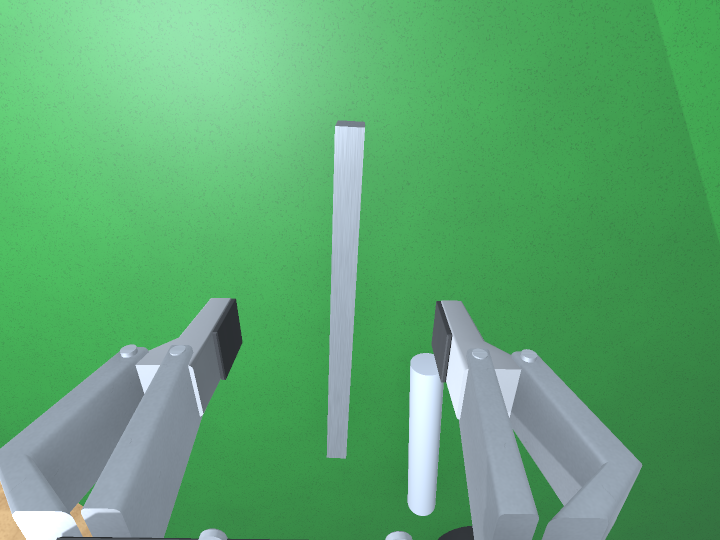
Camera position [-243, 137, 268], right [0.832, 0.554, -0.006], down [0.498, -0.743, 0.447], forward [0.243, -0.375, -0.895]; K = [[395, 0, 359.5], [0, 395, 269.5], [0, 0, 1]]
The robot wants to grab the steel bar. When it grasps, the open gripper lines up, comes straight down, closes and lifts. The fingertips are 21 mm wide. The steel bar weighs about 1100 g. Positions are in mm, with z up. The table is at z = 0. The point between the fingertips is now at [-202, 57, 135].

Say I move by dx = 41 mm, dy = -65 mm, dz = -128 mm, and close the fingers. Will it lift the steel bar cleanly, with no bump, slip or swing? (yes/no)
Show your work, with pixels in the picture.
Open fingertips: [295, 311] and [396, 312]
Their height above the table: 7 mm
Way in: clear.
The fingers overlap it by 23 mm from their tips.
Width at the pads: 17 mm
Once gripped, the pads press on it head-on.
Weight: about 1100 g
Center of mass: [342, 316], 1 mm horizontally from the middle of where it's gripped
The pads can hold that.
Answer: yes

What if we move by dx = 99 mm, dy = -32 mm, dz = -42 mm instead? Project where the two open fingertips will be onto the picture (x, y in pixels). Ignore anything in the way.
[387, 397] and [519, 398]

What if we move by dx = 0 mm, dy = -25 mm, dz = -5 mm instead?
[217, 354] and [395, 356]
